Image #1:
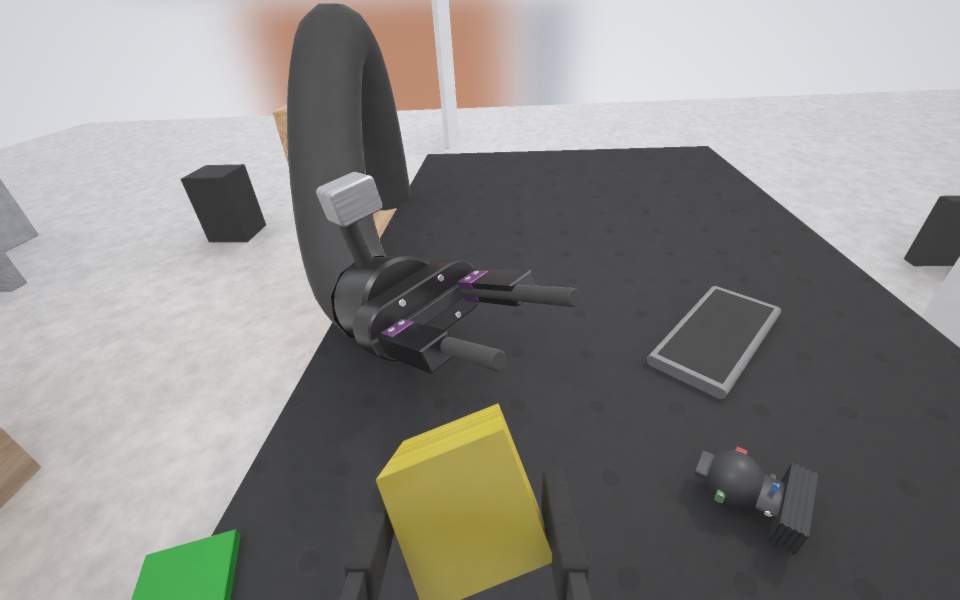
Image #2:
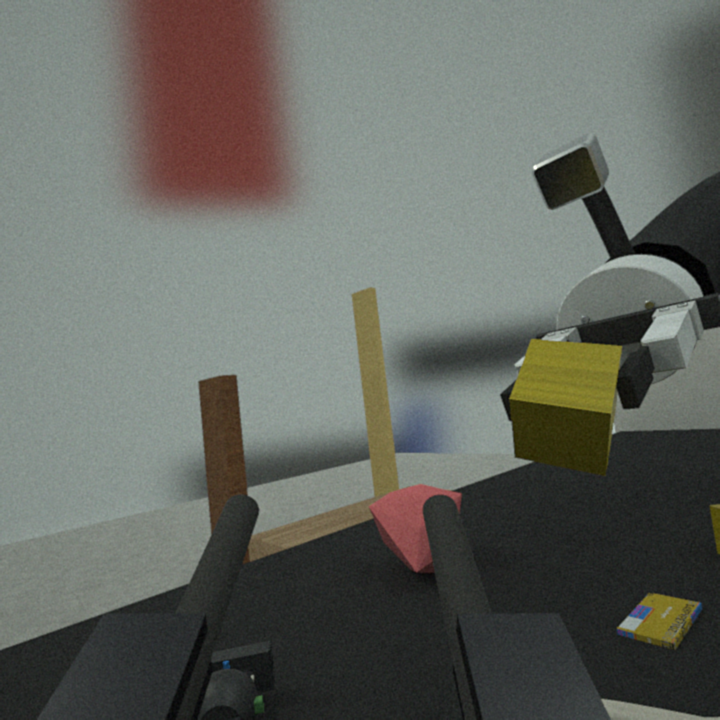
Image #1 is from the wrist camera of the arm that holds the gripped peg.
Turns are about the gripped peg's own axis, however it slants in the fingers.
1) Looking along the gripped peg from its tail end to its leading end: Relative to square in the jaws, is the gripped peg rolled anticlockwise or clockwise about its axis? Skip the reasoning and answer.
anticlockwise

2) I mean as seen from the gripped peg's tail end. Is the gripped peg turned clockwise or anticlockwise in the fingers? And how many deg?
anticlockwise, 21 degrees

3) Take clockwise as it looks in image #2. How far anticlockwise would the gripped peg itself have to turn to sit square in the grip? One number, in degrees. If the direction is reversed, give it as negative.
21

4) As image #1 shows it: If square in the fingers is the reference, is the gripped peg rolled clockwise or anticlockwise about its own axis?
anticlockwise
